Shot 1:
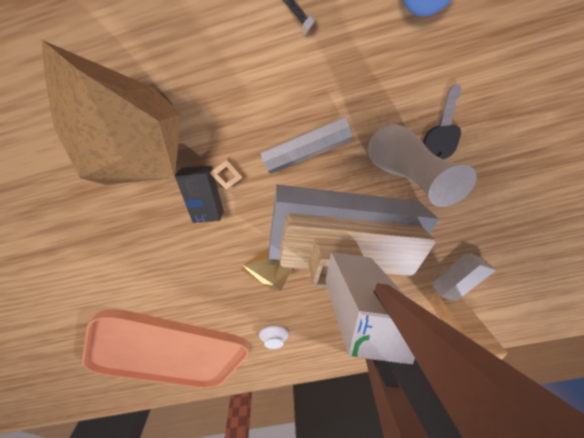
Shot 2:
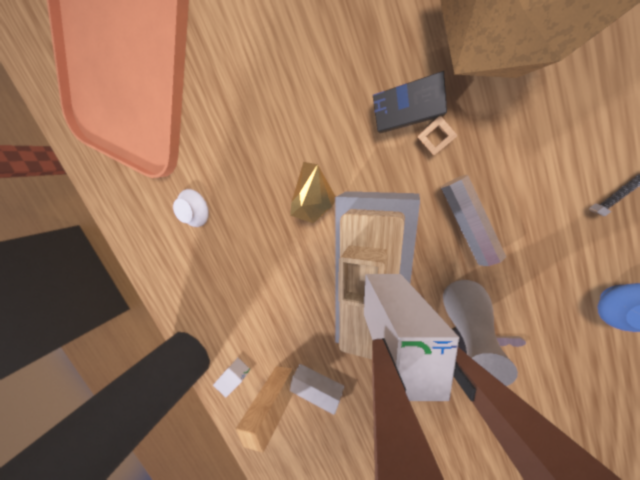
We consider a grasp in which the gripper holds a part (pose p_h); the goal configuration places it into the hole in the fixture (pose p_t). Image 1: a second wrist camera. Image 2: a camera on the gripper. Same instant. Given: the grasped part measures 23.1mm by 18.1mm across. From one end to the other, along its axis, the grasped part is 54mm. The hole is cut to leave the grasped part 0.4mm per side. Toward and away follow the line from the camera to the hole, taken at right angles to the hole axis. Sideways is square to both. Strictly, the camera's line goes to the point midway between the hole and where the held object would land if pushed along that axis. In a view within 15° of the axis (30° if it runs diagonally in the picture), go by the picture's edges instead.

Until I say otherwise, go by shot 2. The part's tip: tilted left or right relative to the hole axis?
Left
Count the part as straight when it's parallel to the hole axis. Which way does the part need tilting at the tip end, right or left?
Right
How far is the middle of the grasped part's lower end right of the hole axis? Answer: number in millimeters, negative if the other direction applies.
12.5
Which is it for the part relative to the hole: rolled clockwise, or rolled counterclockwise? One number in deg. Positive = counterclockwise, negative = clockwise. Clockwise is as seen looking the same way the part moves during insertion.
0
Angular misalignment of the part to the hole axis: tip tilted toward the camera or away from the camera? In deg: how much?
11° away
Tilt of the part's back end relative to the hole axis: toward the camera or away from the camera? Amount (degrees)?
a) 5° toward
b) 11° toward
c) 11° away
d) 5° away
b
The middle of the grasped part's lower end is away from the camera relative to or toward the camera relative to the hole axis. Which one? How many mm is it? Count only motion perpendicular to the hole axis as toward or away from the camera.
2.6 mm toward
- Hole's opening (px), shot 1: [338, 275]
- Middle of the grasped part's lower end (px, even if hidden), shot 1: [347, 268]
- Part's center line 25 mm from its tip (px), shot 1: [361, 292]
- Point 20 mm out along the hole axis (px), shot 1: [347, 302]
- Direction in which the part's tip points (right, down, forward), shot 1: [0.00, -0.22, 0.97]
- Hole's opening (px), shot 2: [360, 284]
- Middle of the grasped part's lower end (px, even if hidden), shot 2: [381, 294]
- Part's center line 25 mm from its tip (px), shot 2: [396, 320]
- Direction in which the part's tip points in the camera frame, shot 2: [0.00, -0.22, 0.97]
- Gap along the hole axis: 6.4 mm
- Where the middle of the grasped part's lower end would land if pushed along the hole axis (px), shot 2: [383, 288]
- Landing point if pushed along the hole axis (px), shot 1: [344, 260]
